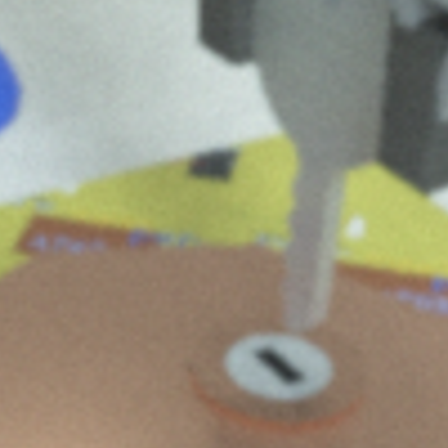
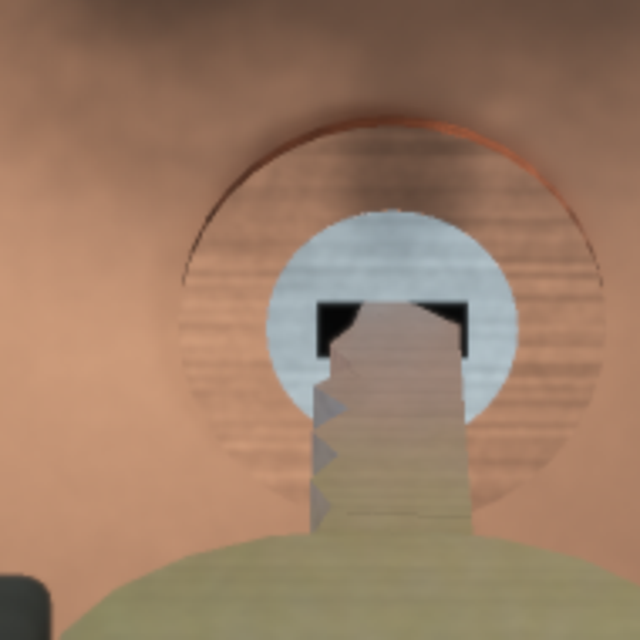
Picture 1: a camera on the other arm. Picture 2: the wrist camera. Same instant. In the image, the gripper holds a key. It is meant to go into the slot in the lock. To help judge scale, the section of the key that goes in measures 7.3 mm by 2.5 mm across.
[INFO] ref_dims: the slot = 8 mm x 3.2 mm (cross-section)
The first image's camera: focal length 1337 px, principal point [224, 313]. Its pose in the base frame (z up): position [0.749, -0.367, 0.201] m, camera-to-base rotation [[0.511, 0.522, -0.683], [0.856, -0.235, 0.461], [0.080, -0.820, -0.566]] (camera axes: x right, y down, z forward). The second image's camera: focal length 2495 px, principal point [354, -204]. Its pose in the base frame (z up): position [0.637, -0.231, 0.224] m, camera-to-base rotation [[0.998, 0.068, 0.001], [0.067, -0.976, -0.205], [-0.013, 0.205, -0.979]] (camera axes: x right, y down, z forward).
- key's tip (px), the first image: [297, 326]
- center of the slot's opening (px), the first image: [278, 365]
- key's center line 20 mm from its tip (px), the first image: [316, 187]
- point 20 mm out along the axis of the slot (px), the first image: [296, 230]
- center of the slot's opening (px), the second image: [392, 329]
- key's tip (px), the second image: [385, 323]
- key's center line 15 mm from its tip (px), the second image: [384, 462]
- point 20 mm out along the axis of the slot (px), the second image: [392, 514]
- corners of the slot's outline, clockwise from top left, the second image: [315, 300], [468, 301], [467, 358], [316, 357]
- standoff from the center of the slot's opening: 5.0 mm
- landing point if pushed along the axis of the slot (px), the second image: [385, 284]
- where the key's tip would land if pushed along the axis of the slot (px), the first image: [292, 358]

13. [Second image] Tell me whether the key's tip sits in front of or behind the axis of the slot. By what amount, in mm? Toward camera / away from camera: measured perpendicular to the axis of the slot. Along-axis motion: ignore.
2.5 mm in front

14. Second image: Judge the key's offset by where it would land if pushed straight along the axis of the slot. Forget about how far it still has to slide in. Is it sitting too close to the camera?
Yes
